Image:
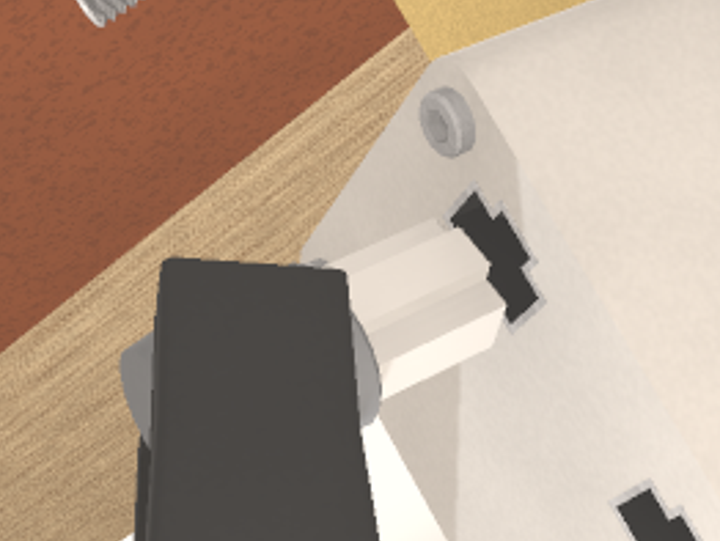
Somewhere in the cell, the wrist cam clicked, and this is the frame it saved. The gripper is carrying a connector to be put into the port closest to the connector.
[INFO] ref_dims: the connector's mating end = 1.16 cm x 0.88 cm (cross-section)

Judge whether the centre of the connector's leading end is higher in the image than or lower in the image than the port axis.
lower

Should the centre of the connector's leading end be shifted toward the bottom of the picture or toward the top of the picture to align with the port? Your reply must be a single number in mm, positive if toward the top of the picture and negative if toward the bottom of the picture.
+0.9

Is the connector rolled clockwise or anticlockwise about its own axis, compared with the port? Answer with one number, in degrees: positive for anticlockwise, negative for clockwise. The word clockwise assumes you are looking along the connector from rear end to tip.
+17

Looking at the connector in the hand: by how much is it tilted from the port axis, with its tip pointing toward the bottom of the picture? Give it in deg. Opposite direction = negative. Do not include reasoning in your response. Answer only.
-1

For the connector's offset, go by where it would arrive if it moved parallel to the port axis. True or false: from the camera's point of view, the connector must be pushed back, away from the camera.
False

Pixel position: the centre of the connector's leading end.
(465, 280)

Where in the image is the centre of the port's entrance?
(493, 258)

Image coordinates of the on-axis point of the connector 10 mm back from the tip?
(378, 321)

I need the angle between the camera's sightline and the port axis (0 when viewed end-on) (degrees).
59 degrees

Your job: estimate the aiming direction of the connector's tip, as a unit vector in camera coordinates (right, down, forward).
[0.84, -0.38, 0.40]

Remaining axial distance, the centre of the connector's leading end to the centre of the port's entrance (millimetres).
2.4 mm

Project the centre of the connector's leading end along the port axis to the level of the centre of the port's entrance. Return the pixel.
(485, 271)

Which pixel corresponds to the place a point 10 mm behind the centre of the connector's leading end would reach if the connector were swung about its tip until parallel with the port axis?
(378, 319)
